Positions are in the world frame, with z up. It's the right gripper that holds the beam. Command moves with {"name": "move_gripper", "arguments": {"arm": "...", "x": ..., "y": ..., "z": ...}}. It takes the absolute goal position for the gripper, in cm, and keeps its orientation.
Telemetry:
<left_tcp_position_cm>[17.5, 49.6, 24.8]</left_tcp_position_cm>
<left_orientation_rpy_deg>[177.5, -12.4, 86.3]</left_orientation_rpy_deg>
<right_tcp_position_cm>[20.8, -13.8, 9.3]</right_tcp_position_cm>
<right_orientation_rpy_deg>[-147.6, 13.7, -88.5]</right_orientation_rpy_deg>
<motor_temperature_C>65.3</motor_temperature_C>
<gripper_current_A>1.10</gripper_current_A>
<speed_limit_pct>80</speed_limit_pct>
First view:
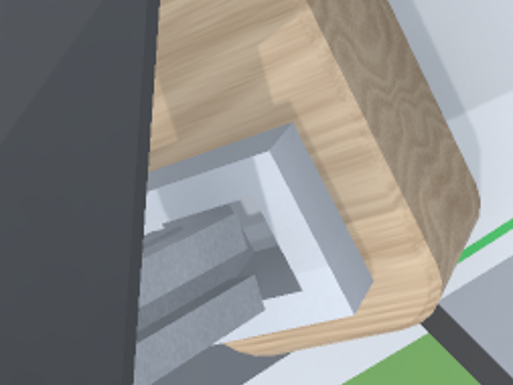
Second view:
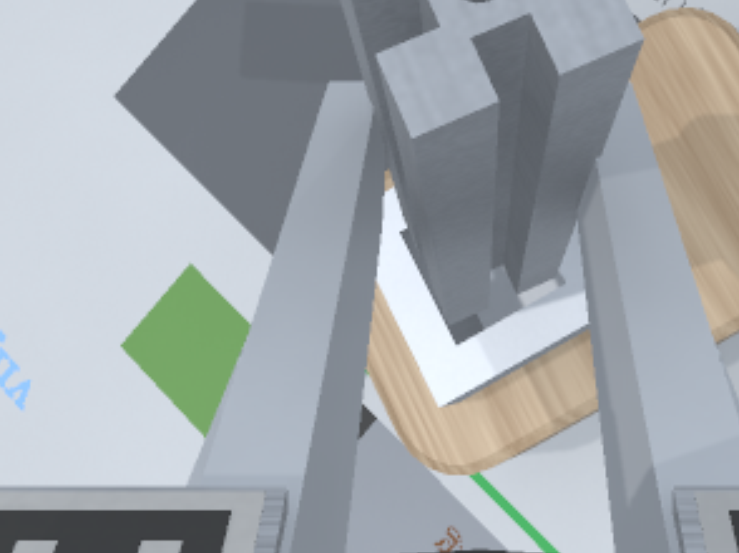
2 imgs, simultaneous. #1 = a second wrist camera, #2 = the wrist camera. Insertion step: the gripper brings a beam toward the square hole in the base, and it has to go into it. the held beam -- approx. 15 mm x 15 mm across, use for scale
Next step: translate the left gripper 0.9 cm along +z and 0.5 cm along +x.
{"name": "move_gripper", "arguments": {"arm": "left", "x": 18.0, "y": 49.6, "z": 25.7}}
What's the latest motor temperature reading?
65.3 C
